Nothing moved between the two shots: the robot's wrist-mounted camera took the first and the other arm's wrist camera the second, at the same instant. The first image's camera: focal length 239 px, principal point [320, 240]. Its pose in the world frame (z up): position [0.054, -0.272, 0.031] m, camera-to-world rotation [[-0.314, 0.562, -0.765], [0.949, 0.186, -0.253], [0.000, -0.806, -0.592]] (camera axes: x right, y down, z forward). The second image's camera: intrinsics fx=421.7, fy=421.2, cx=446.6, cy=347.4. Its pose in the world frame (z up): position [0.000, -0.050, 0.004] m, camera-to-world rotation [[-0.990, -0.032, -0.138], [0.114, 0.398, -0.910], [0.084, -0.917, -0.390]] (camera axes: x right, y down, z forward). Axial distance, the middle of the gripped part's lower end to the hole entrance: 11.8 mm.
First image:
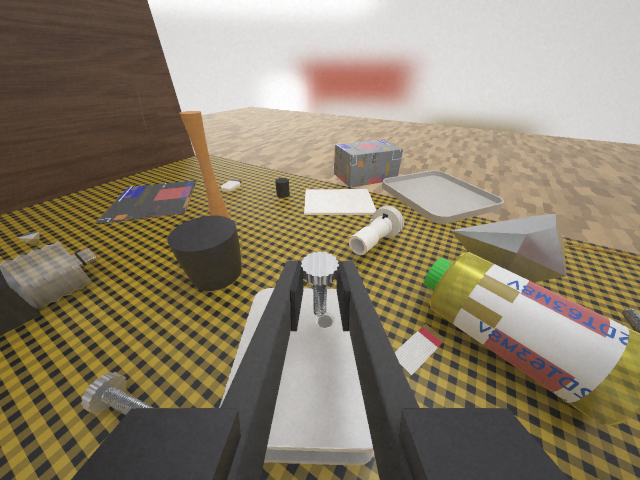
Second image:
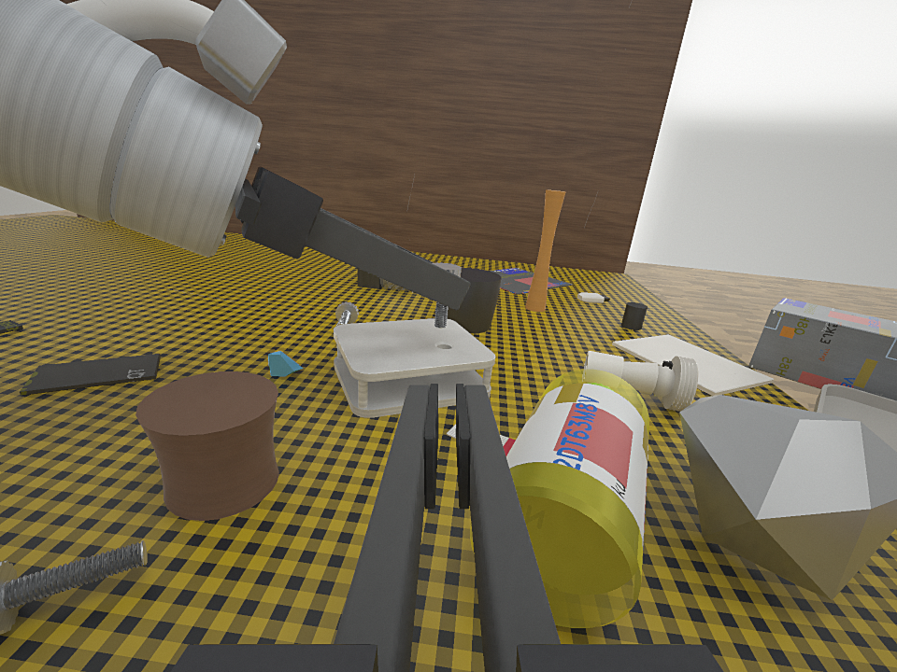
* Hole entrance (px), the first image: [325, 319]
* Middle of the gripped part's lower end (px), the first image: [319, 311]
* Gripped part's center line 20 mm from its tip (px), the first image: [319, 288]
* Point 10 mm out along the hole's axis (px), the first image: [325, 310]
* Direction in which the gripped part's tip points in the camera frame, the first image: [0.00, 0.81, 0.59]
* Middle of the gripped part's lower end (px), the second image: [440, 326]
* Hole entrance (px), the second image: [444, 345]
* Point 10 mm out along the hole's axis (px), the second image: [445, 330]
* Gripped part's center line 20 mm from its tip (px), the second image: [442, 296]
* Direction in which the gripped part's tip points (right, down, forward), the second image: [-0.09, 0.92, 0.39]
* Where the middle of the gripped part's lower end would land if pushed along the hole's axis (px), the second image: [438, 343]
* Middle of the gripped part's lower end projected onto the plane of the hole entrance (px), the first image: [319, 323]

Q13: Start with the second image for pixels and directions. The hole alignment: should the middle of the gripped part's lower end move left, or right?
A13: Right

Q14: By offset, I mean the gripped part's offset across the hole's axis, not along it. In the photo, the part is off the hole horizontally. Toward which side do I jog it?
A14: The right side

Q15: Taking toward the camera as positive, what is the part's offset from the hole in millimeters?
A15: -1.8 mm

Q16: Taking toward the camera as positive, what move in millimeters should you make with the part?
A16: 1.8 mm
